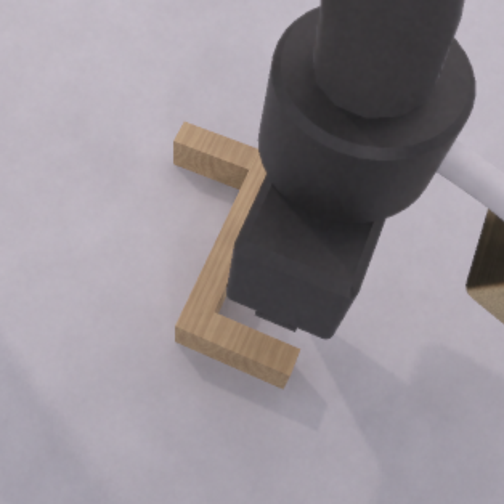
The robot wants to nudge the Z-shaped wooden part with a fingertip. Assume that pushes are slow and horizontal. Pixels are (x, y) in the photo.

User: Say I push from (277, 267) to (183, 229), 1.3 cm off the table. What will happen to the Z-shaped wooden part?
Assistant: It slides along with almost no turn.
